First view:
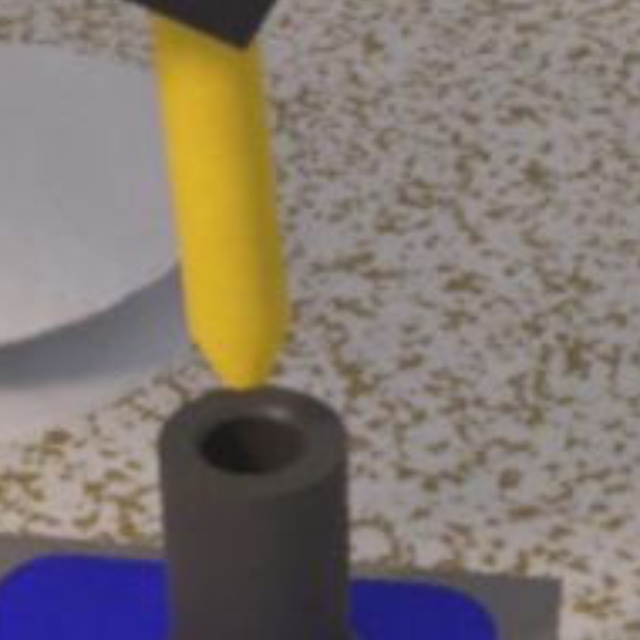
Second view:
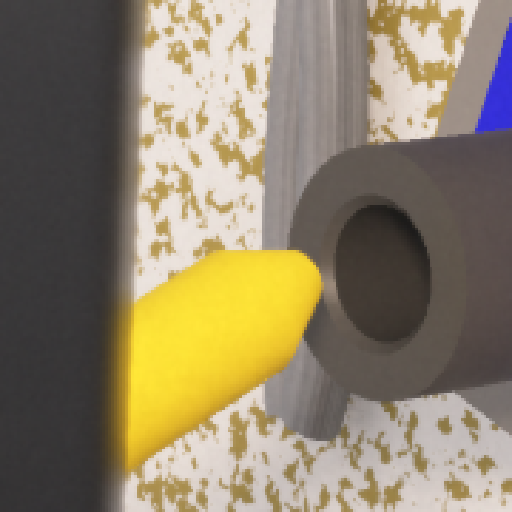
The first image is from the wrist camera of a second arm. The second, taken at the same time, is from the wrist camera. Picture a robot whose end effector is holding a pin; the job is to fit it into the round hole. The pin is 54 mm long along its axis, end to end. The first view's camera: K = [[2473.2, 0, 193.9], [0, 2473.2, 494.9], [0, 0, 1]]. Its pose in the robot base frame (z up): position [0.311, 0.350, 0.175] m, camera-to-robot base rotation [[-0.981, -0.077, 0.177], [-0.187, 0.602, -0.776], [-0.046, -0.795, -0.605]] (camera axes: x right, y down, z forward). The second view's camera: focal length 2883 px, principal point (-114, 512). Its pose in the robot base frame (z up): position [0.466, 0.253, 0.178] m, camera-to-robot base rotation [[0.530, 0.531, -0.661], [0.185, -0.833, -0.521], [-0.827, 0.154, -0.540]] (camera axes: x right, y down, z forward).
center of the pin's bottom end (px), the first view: (246, 382)
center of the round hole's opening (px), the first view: (252, 439)
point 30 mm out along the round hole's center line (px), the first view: (240, 150)
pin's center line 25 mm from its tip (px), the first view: (213, 104)
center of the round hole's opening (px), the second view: (374, 274)
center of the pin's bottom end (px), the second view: (302, 275)
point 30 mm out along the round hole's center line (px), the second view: (19, 327)
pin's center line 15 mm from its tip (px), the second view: (139, 380)
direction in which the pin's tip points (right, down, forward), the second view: [0.76, -0.49, 0.43]
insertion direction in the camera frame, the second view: [0.83, -0.15, 0.54]
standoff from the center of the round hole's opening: 6.9 mm
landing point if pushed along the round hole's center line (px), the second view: (378, 264)
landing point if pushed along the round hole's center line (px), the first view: (249, 445)
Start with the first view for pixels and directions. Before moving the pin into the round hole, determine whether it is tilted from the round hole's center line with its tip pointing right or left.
right
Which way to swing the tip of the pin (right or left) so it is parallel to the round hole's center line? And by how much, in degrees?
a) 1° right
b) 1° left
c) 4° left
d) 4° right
c
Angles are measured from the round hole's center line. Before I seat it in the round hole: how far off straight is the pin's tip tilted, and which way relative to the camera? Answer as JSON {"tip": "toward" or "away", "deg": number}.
{"tip": "toward", "deg": 20}
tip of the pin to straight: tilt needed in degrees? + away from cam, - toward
+20°
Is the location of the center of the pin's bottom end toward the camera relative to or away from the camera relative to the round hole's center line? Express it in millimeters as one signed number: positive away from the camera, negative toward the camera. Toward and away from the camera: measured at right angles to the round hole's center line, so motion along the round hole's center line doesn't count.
-0.9
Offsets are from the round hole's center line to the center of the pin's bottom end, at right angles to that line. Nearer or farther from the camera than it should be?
nearer
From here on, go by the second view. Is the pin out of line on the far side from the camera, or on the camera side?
On the camera side, 0.6 mm.
